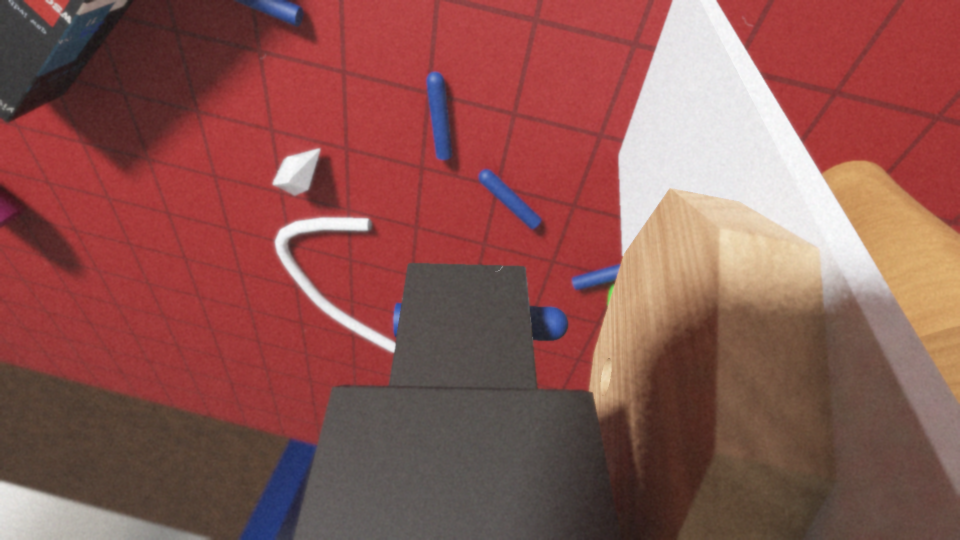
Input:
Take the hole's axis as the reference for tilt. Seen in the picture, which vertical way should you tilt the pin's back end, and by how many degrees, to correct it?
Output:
Up, 11°

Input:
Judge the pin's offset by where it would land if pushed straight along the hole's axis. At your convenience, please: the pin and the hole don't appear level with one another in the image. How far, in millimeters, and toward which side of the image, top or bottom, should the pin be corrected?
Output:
Toward the bottom, 8.3 mm

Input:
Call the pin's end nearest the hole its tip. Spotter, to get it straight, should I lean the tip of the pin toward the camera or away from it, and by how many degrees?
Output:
Toward the camera, 4°

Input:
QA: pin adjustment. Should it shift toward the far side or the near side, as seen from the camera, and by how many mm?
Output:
Near side, 4.6 mm

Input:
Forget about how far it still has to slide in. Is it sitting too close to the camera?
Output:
No

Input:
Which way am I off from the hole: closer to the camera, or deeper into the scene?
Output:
Deeper into the scene.
